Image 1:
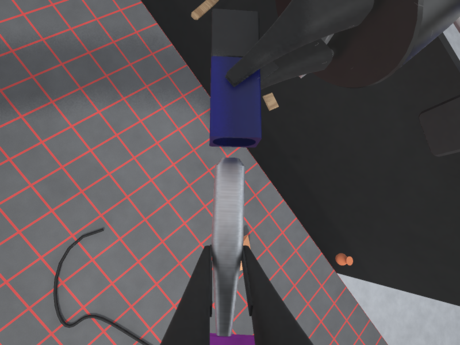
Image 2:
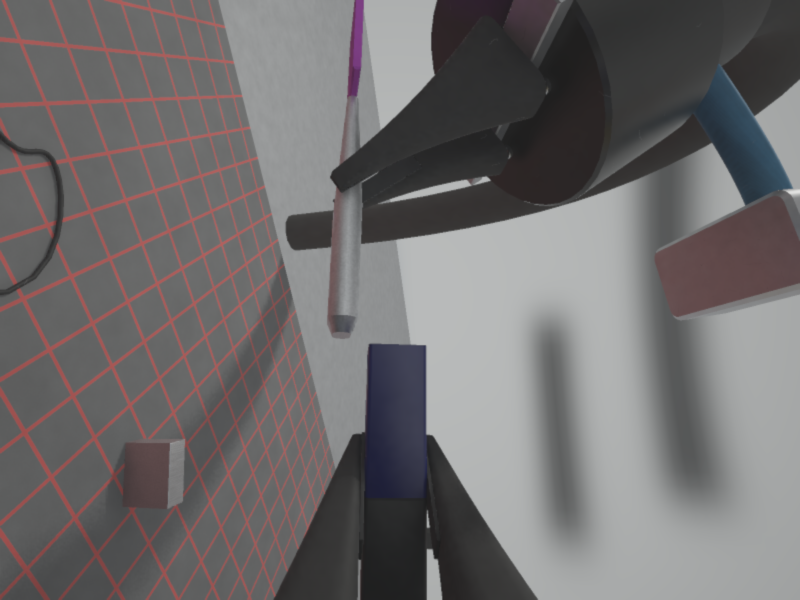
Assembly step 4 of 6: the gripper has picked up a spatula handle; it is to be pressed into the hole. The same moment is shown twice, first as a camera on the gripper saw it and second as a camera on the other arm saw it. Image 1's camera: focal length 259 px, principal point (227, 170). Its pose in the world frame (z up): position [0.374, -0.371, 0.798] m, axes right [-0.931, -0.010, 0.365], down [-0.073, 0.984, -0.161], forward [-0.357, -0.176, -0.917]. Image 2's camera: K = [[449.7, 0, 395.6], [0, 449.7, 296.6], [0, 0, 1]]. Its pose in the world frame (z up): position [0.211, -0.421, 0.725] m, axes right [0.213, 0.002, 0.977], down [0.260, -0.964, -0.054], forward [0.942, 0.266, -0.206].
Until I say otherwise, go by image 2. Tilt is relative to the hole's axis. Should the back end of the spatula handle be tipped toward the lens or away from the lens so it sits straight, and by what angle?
Toward the lens, 1.9°

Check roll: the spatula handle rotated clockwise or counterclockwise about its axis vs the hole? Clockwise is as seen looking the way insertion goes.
Counterclockwise

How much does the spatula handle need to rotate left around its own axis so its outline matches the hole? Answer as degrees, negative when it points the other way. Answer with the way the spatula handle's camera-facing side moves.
5.8

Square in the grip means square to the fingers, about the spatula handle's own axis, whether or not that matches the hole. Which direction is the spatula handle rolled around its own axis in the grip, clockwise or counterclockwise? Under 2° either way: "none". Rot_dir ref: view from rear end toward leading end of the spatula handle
Counterclockwise

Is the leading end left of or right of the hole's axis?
Left

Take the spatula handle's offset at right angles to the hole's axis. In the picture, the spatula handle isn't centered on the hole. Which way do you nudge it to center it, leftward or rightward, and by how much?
Rightward, 14.9 mm
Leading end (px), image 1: (230, 158)
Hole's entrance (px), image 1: (234, 142)
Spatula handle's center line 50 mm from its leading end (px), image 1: (226, 266)
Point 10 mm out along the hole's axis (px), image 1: (234, 164)
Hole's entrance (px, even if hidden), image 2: (394, 350)
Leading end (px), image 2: (341, 335)
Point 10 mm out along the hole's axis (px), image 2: (395, 315)
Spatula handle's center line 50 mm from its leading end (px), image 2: (349, 177)
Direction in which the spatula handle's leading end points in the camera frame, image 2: [-0.01, 0.96, -0.29]
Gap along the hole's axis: 3.8 mm
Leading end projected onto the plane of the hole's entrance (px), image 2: (340, 349)
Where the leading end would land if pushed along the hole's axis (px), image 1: (230, 151)
